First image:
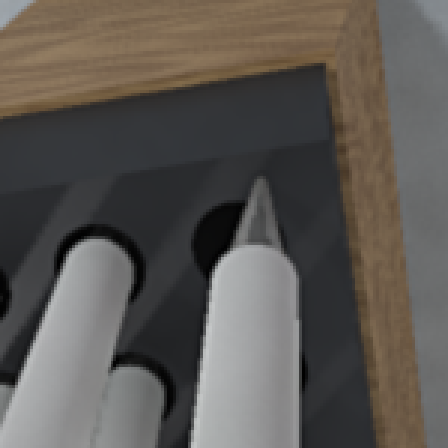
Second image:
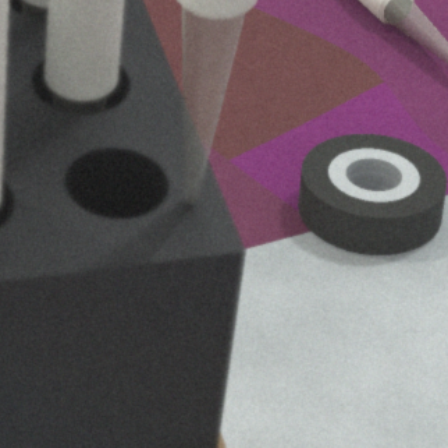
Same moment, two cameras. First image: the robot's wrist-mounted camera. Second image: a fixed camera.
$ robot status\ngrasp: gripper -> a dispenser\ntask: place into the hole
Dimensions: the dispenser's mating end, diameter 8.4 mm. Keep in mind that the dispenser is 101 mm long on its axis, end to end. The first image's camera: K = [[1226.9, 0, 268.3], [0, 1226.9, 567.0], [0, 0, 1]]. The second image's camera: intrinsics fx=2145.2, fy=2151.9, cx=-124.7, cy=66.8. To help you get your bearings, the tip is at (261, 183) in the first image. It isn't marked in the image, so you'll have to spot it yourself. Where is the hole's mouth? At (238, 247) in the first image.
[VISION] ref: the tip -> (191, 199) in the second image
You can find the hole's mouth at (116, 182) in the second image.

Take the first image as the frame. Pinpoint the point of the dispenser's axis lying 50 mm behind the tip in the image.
(252, 332)

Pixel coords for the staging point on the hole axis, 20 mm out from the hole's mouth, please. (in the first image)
(232, 302)

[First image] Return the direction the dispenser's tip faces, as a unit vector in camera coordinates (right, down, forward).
[0.02, -0.60, 0.80]

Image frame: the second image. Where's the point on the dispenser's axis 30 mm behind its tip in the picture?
(210, 32)

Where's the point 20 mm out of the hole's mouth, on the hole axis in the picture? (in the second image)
(126, 73)

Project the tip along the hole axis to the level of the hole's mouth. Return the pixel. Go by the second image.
(190, 200)

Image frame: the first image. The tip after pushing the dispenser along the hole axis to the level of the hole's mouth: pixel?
(261, 182)

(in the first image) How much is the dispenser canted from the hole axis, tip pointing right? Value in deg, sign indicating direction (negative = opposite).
0

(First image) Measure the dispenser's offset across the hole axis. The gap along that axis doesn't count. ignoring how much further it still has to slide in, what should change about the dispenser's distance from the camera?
make it farther

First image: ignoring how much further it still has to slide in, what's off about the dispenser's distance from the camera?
it's too close

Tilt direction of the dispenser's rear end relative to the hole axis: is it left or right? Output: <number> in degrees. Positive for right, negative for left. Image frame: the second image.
0

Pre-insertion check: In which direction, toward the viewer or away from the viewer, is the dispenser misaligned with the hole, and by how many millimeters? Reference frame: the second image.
Toward the viewer, 2 mm
